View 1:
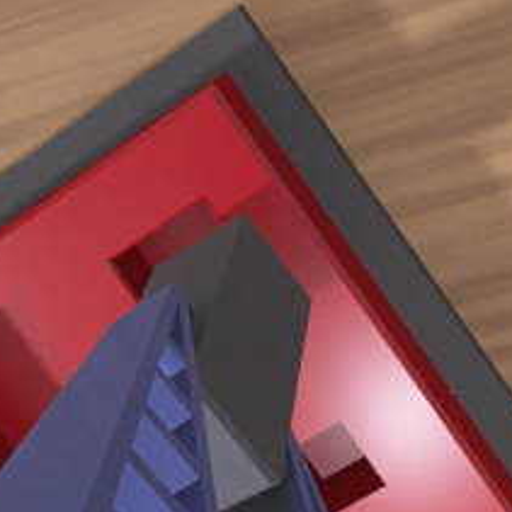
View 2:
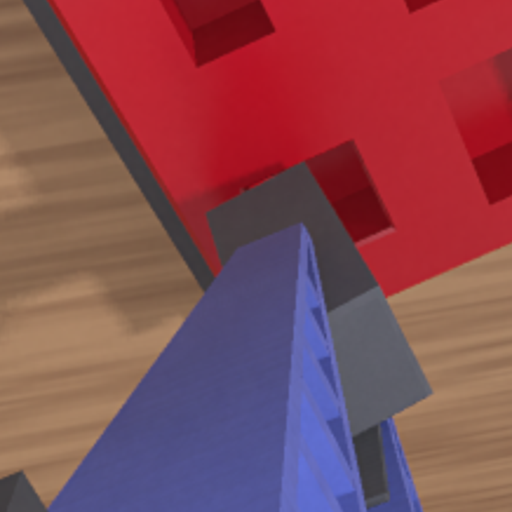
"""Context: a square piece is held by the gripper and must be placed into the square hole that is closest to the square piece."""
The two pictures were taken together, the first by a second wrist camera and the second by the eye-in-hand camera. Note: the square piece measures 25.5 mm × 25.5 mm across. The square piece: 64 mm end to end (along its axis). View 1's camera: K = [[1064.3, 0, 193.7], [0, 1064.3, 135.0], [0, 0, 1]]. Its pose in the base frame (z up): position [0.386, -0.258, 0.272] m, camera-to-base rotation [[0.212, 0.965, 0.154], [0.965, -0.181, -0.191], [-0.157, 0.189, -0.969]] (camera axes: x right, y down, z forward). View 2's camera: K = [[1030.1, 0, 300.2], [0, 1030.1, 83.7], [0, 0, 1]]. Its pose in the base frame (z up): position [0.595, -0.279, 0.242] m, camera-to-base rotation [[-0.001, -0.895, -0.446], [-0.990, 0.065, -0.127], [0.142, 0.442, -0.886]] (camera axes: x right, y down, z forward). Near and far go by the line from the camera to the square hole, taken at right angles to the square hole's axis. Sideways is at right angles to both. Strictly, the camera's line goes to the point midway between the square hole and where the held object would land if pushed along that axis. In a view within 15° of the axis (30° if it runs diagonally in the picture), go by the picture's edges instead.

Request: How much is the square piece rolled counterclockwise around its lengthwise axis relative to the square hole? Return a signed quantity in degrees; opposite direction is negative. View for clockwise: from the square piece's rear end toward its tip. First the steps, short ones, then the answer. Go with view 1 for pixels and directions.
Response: Across its tip, its midline runs from (203, 241) to (263, 318)
Matched to the square hole, that would run from (203, 241) to (263, 318)
So it's rolled about 0°
Answer: 0

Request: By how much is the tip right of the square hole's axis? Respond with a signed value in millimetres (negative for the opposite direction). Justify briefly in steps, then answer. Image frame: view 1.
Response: Tip at (234, 280), square hole at (190, 278)
Gap along the axis ≈ 6.5 mm
Pushed straight in, it lands at (237, 271)
Its miss has a component of 40.0 px right
Scale that way ≈ 4.29 px/mm
Offset = 40.0 / 4.29 = 9.3 mm
Answer: 9.3

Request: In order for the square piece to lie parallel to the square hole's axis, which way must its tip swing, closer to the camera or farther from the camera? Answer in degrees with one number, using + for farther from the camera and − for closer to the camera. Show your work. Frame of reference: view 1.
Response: If it were straight, the square piece would be seen about 20° from end-on
It's seen about 30° from end-on
Its rear end leans 30 - 20 = 10° farther from the camera, so its tip points closer to the camera
Answer: 10

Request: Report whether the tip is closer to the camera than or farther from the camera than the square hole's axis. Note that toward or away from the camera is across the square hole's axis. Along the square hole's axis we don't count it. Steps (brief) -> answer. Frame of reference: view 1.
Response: View 1: tip at (234, 280), square hole at (190, 278)
View 2: tip at (277, 228), square hole at (319, 210)
Let g be the gap along the axis, d the offset away from view 1's camera, and s the offset to the right in view 1
s ≈ 9.3 mm
In view 1 it looks -3.9 mm out along the axis: 0.35 g + 0.93 d - 0.05 s = -3.9
In view 2 it looks 1.3 mm out along the axis: 0.57 g - 0.54 d - 0.62 s = 1.3
Solving: g = 6.6 mm, d = -6.2 mm
Answer: Closer
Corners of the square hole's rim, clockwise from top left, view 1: (110, 261), (204, 198), (272, 295), (177, 354)
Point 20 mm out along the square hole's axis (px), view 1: (176, 307)
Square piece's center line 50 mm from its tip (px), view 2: (326, 337)
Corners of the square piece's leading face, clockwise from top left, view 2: (211, 212), (300, 165), (340, 244), (254, 290)
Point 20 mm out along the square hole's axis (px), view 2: (334, 259)
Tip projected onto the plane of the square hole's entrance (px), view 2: (273, 213)

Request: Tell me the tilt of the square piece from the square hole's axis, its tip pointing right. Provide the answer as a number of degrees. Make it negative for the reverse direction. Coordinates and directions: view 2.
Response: -6

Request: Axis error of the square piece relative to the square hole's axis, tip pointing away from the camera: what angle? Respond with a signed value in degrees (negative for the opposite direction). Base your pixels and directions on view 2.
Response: 9

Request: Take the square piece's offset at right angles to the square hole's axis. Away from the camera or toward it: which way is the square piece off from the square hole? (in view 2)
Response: toward

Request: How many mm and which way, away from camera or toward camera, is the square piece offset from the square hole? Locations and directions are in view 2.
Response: 2.5 mm toward the camera.
